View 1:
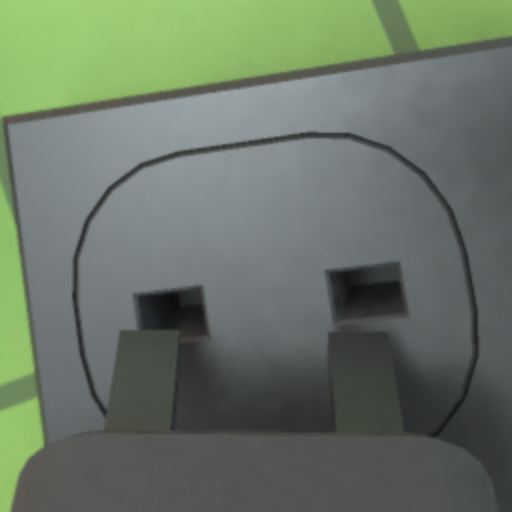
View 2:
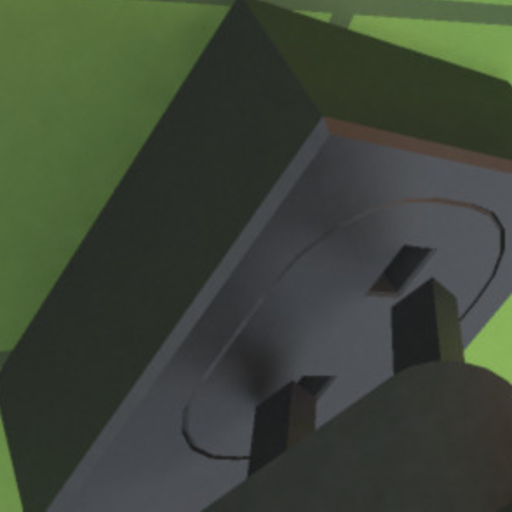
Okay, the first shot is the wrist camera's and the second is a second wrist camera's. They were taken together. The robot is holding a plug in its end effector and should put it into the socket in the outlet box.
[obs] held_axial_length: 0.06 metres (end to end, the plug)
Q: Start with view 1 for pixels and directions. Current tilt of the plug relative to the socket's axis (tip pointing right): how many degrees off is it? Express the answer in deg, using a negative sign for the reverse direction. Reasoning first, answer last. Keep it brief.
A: Tip at [253, 341]
10 mm back along its center line: [253, 418]
If it were straight, that would be at [235, 370]
The difference has a component of 15.3 px right
At about 10.09 px/mm, that's 15.3 / 10.09 = 1.5 mm
Its rear end leans asin(1.5 / 10) = 9° that way, so its tip points left
Answer: -9
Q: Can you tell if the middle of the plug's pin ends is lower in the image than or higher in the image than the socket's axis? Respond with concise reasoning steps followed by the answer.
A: Tip at [253, 341], socket at [267, 305]
Gap along the axis ≈ 3.3 mm
Pushed straight in, it lands at [258, 333]
Its miss has a component of 28.7 px down in the image
Scale that way ≈ 9.36 px/mm
Offset = 28.7 / 9.36 = 3.1 mm
Answer: Lower
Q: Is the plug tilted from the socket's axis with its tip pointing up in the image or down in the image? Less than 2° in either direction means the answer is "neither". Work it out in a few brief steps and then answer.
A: Tip at [253, 341]
10 mm back along its center line: [253, 418]
If it were straight, that would be at [235, 370]
The difference has a component of 52.4 px down in the image
At about 10.59 px/mm, that's 52.4 / 10.59 = 4.9 mm
Its rear end leans asin(4.9 / 10) = 29° that way, so its tip points up in the image
Answer: Up
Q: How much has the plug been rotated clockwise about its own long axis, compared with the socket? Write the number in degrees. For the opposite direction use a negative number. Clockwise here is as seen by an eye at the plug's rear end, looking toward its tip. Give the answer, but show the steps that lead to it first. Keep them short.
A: Across its tip, its midline runs from [121, 340] to [386, 342]
Matched to the socket, that would run from [125, 360] to [385, 321]
So it's rolled about 12° clockwise
Answer: 12
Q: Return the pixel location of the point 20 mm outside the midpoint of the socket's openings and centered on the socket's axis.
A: [231, 358]
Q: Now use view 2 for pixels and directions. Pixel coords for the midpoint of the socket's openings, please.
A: [350, 337]
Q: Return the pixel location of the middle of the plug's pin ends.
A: [352, 350]
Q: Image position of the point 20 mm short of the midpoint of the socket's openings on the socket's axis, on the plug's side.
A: [436, 489]
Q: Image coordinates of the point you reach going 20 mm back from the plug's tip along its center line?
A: [351, 504]
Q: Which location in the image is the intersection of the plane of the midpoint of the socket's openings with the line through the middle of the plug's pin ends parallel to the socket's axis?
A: [339, 328]
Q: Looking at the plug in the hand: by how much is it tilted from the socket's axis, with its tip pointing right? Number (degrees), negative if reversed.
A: 21
